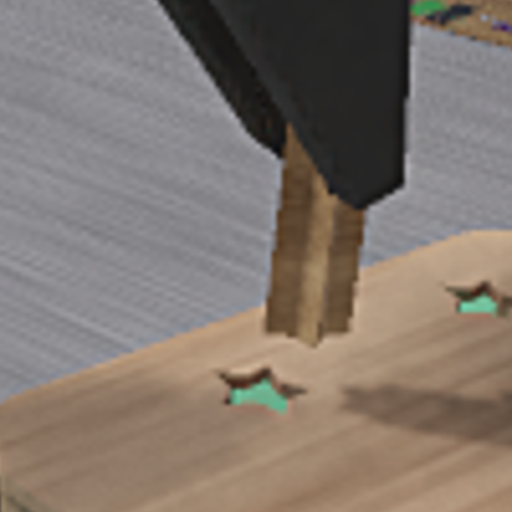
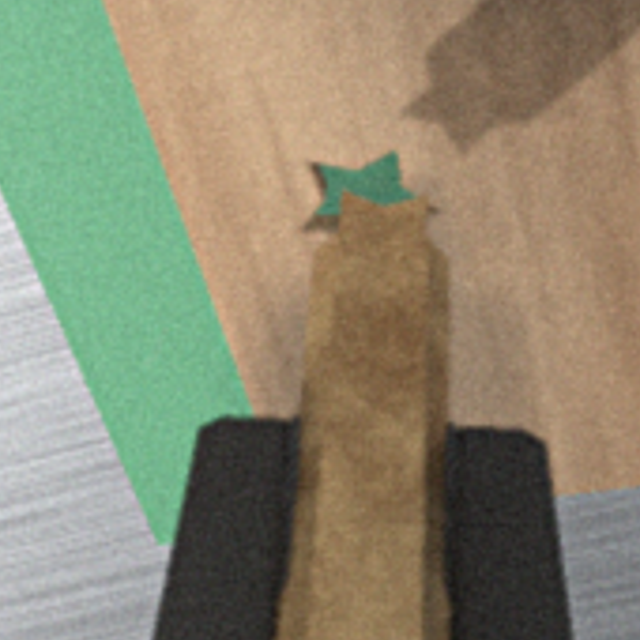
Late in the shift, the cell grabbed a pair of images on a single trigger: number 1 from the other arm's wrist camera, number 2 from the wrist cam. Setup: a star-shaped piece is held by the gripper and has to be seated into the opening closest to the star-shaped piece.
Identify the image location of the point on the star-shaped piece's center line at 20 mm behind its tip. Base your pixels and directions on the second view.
(373, 434)
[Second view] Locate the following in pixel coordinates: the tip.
(382, 237)
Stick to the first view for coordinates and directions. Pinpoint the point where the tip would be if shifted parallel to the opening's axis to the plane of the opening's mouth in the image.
(294, 388)
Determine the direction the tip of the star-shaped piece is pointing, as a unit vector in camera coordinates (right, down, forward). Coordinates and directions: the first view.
[-0.02, 0.91, 0.40]
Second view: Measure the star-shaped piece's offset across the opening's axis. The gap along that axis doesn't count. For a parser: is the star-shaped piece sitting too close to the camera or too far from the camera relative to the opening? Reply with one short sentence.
It is too close to the camera.
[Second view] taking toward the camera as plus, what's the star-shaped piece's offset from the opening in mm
+3.6 mm
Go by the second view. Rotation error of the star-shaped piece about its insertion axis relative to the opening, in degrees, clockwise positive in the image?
+14.3
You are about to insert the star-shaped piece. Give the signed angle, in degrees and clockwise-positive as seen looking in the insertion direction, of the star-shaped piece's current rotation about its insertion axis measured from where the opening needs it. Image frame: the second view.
+14.3°
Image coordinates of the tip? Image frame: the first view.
(302, 327)
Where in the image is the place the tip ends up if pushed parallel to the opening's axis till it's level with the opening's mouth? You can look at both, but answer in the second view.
(385, 169)
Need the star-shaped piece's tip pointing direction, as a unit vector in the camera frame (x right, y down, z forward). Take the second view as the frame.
[0.01, -0.63, 0.77]
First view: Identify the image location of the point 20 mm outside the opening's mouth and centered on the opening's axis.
(281, 234)
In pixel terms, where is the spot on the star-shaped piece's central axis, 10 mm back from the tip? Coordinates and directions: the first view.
(312, 249)
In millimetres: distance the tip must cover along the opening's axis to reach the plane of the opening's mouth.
8.2 mm
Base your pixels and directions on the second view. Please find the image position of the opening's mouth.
(366, 204)
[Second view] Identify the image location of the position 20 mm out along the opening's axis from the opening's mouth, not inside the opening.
(356, 383)
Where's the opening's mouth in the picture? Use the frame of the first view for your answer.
(261, 388)
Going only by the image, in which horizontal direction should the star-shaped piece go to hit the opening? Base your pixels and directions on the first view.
Leftward
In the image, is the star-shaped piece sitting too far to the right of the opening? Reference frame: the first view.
Yes
